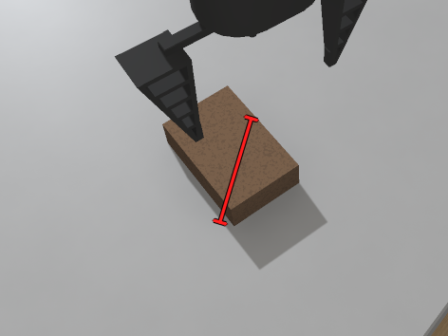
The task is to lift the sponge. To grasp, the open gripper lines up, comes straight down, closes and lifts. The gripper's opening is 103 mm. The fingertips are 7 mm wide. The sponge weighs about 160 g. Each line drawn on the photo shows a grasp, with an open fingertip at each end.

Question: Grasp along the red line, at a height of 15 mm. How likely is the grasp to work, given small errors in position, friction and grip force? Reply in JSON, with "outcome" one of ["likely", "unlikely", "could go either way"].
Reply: {"outcome": "unlikely"}
